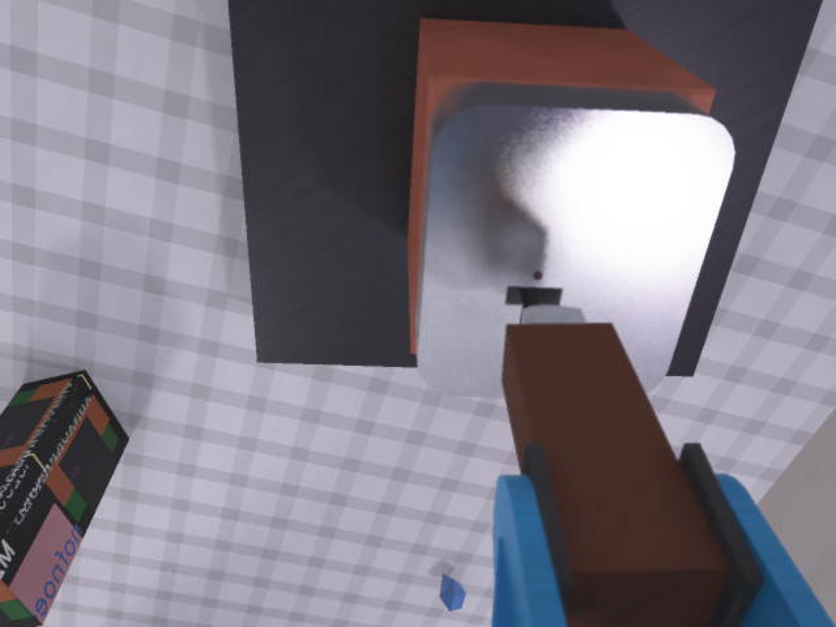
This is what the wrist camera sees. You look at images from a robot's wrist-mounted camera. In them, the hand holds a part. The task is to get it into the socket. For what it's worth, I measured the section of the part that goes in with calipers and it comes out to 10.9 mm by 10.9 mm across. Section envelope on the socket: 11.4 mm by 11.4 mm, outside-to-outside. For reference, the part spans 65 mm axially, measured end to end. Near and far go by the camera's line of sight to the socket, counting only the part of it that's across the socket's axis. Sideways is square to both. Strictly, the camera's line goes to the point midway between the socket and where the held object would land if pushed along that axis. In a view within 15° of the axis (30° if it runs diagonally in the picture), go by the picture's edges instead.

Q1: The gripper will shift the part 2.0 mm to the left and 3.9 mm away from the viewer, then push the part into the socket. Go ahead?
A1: No. Roll the part 3° clockwise, as seen from its back end. Then make that move, and guide it straight in.

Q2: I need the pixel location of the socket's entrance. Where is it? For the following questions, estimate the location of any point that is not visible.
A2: (531, 310)

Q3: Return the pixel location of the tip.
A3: (543, 315)

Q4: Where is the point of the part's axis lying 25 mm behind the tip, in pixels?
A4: (569, 394)

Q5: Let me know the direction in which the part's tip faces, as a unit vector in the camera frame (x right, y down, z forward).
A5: [-0.02, -0.54, 0.84]

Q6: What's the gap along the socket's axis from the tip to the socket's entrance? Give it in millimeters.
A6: 8.4 mm

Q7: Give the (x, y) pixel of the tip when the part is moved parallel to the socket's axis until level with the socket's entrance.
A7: (535, 293)
